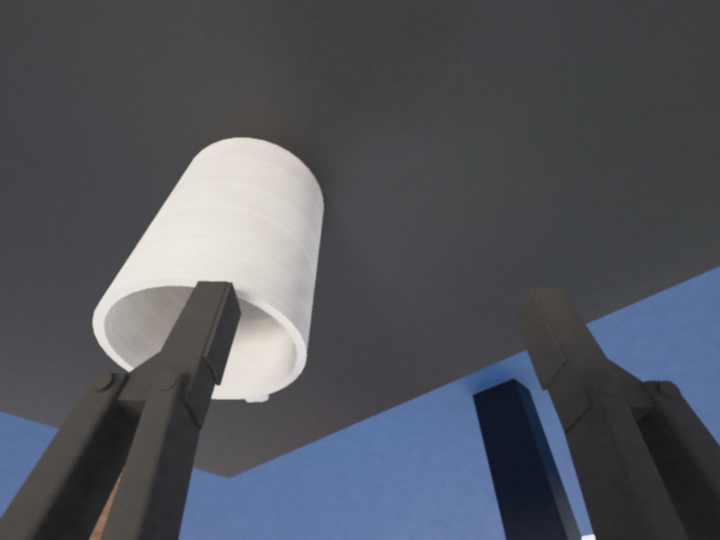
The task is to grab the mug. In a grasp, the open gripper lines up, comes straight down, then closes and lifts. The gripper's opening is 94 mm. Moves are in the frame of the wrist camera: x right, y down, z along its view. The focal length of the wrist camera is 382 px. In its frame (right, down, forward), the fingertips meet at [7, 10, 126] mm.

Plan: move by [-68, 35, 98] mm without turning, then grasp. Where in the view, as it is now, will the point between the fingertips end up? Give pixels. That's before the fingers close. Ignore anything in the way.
[255, 346]

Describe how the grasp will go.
It's held firmly, and lifts cleanly.

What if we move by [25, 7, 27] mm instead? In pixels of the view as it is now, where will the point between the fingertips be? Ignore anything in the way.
[438, 311]

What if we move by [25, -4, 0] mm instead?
[457, 288]

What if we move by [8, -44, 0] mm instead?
[404, 166]

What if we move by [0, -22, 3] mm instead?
[380, 234]

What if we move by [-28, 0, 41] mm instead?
[312, 293]

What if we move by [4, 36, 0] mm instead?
[391, 408]

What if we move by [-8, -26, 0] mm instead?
[355, 222]
